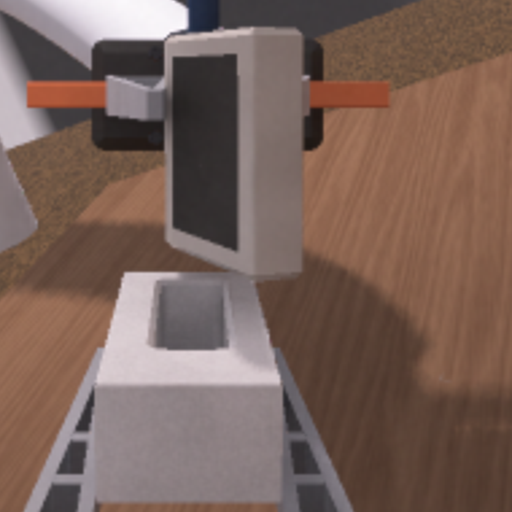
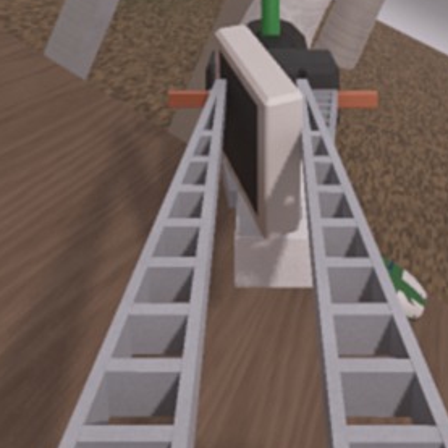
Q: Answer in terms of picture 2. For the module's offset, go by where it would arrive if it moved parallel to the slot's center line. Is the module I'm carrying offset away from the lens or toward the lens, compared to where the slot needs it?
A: It's offset toward the lens.
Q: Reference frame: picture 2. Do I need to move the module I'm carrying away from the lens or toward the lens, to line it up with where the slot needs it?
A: I need to move it away from the lens.
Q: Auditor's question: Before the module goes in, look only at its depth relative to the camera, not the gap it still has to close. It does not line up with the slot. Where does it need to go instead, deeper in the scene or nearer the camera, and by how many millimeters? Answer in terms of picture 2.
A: Deeper in the scene, 16.1 mm
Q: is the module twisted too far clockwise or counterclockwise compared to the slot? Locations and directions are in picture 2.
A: counterclockwise
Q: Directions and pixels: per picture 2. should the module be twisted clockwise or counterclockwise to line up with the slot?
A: clockwise
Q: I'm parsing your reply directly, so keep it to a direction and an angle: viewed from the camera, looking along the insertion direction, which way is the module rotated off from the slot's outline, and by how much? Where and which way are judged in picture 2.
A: counterclockwise 22°
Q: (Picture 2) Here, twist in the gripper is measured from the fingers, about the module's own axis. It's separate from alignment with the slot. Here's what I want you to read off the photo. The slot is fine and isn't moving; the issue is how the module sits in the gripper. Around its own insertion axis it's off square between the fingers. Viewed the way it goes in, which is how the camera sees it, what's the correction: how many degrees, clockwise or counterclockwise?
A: 22 degrees clockwise
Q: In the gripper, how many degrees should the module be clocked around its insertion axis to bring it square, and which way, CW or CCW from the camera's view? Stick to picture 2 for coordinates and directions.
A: 22° CW
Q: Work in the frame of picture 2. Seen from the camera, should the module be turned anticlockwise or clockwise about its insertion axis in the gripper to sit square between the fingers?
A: Clockwise
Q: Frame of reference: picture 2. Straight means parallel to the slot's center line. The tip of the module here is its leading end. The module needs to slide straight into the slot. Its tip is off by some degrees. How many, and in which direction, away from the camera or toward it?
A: 3 degrees, away from the camera.
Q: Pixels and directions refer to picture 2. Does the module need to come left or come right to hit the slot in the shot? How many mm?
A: Right, 7.8 mm
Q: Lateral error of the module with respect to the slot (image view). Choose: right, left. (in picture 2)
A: Left
